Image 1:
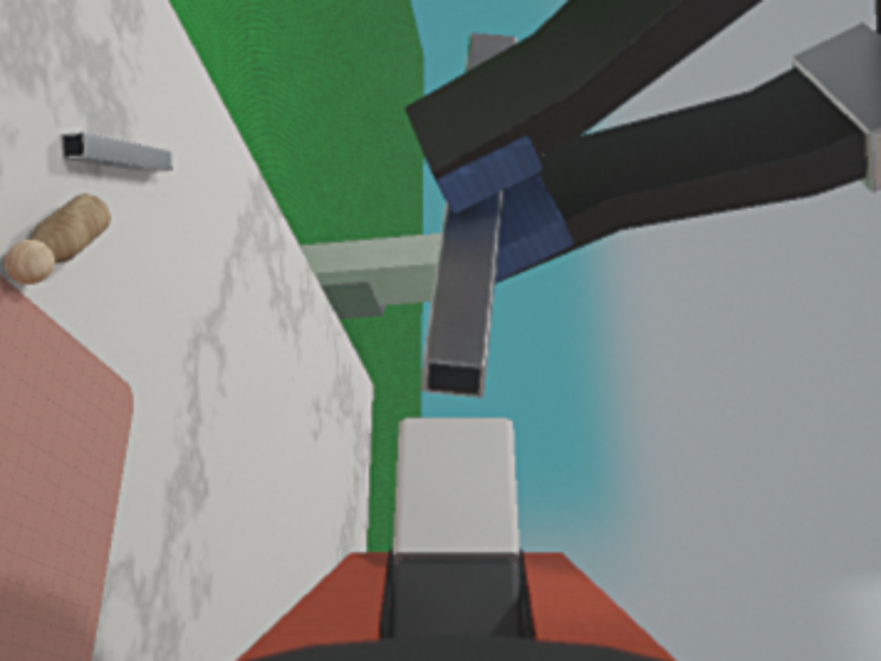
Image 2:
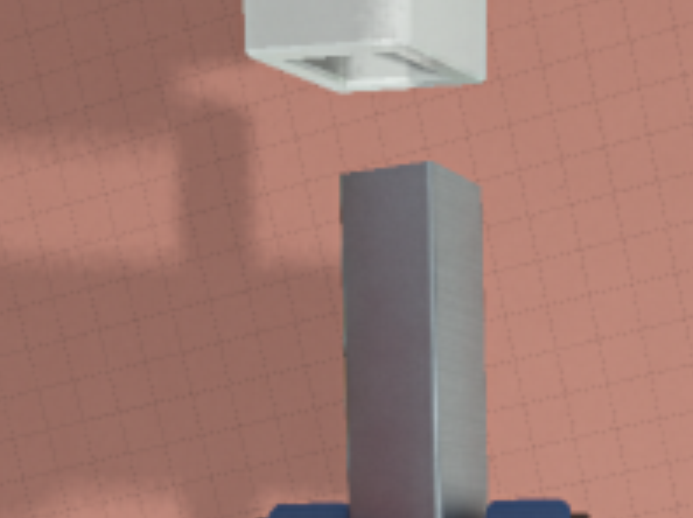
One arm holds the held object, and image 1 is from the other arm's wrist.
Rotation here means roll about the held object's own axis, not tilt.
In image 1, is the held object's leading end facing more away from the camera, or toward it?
toward
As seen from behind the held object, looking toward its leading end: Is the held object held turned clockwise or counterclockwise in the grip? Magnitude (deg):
23 degrees counterclockwise
